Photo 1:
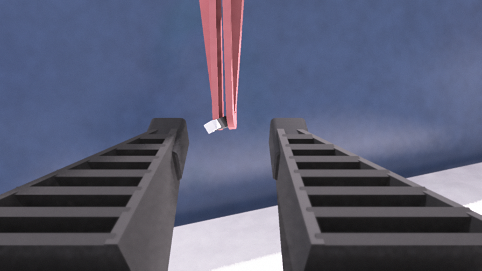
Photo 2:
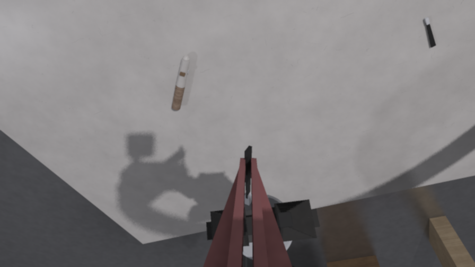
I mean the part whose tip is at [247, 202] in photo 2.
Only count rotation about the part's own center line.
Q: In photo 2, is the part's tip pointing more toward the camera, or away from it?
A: away
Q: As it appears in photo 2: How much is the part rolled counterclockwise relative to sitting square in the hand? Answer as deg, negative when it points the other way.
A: -26
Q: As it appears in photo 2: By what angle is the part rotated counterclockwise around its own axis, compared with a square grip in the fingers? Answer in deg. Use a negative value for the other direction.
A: -26
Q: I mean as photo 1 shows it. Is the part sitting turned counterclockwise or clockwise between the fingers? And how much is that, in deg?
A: counterclockwise, 26°
